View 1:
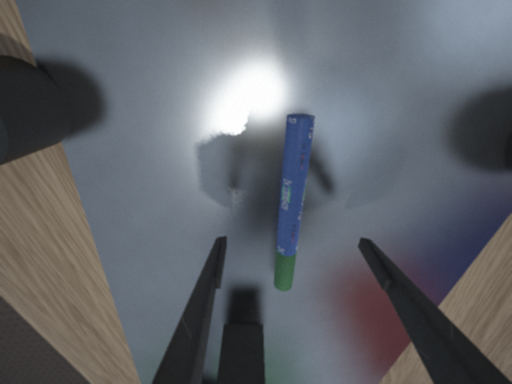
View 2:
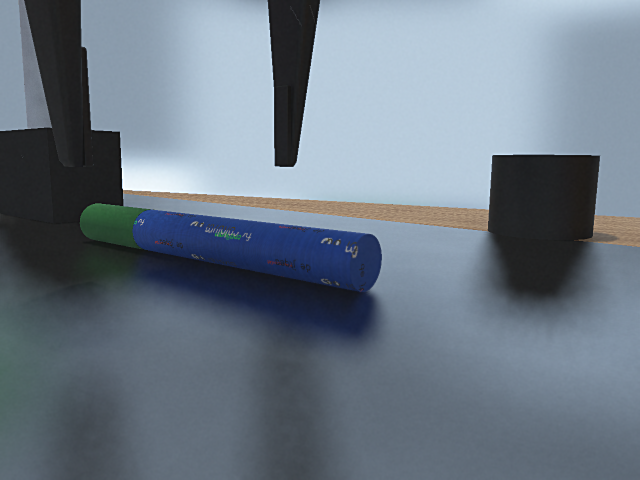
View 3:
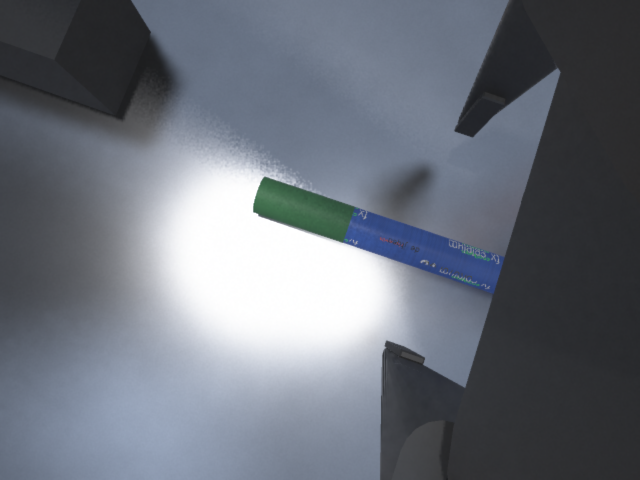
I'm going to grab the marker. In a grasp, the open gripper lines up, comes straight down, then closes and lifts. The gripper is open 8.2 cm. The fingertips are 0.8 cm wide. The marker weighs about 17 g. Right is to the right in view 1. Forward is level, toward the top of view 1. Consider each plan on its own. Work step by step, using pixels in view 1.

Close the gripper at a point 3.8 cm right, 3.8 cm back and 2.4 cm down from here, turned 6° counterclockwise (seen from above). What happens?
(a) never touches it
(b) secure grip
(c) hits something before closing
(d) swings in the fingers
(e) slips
Open fingertips: [281, 260] and [385, 254]
Their height above the table: 0.9 cm
Way in: a finger hits the marker at [281, 269].
Answer: c

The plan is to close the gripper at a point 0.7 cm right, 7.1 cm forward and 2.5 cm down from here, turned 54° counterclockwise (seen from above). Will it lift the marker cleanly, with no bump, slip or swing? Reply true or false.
Open fingertips: [263, 168] and [366, 46]
Their height above the table: 0.8 cm
Way in: clear.
The fingers overlap it by 0.8 cm from their tips.
They meet a corner or a slope.
That's too steep for friction to hold.
Answer: false
